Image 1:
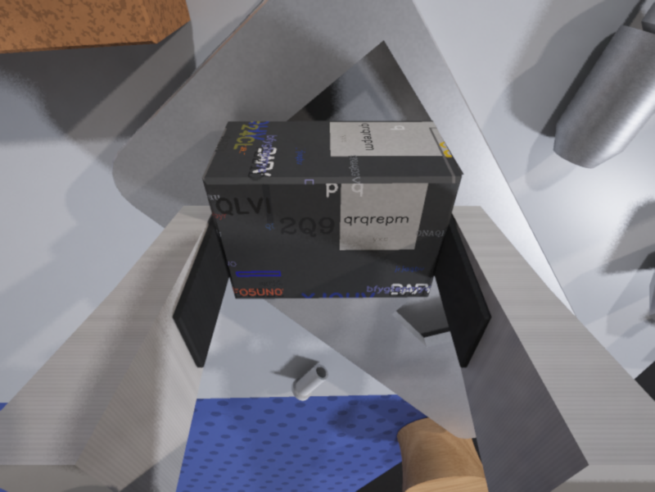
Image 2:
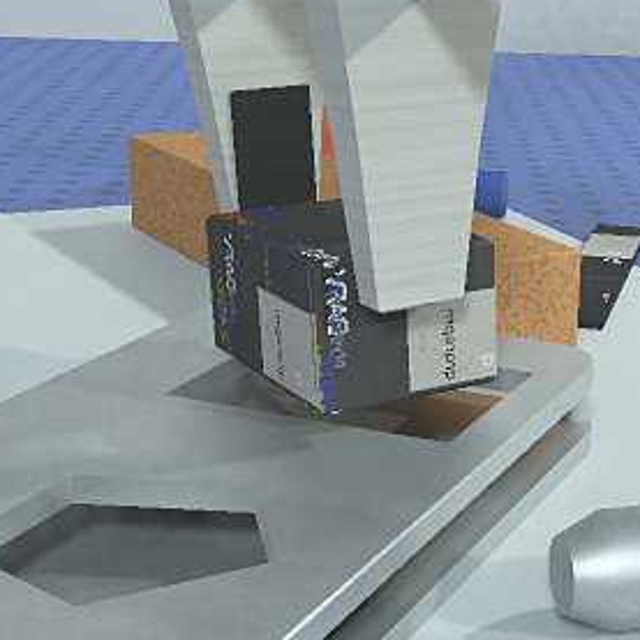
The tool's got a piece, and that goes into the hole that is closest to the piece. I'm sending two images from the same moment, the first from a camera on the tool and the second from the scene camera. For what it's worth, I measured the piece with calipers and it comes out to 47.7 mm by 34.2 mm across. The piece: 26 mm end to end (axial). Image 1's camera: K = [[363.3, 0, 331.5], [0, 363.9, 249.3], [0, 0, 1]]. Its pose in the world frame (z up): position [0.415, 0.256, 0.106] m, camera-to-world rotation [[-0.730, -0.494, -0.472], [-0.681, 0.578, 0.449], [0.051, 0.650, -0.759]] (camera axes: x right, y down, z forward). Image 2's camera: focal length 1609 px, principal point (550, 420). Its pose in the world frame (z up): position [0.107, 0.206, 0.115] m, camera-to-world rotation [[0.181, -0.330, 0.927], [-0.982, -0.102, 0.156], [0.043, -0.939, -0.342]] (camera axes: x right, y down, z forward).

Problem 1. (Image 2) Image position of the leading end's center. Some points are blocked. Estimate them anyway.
(351, 365)
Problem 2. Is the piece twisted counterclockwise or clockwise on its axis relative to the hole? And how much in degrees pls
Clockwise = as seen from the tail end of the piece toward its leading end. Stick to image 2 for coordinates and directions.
Clockwise, 37.8°
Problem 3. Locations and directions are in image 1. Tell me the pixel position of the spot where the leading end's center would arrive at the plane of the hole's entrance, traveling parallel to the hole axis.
(330, 177)
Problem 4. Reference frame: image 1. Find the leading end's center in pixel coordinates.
(330, 182)
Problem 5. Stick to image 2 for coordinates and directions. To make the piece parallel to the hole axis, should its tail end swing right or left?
Right
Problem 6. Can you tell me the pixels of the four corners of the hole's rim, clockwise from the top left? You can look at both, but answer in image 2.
(163, 394), (277, 333), (534, 373), (448, 443)
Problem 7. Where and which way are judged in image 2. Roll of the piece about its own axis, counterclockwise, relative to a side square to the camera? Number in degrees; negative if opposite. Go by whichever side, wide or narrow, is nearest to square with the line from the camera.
24.9
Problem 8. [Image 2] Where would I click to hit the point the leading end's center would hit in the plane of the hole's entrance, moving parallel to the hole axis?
(351, 379)
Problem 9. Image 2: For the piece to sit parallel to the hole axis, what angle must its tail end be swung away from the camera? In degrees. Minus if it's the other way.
-0.9
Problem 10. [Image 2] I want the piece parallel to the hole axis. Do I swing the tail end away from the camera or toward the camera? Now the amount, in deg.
Toward, 0.9°
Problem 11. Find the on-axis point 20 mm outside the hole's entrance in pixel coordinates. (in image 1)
(345, 222)
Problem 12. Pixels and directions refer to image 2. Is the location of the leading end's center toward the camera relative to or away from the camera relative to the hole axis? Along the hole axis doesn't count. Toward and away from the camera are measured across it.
Away
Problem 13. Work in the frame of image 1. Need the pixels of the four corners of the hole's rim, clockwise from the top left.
(212, 183), (383, 39), (464, 174), (310, 268)
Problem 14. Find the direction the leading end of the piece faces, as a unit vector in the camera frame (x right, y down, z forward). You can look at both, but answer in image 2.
[0.01, 0.94, 0.33]
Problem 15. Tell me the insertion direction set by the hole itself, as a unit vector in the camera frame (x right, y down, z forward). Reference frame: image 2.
[-0.04, 0.94, 0.34]
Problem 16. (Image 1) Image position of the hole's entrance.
(339, 178)
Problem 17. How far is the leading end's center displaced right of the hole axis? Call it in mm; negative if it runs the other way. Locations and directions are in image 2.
-0.7
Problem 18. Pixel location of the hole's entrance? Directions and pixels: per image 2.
(355, 383)
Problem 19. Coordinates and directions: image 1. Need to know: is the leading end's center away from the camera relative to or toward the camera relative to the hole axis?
Toward
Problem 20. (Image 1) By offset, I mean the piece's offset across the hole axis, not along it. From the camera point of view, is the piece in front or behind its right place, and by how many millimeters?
In front, 0.7 mm
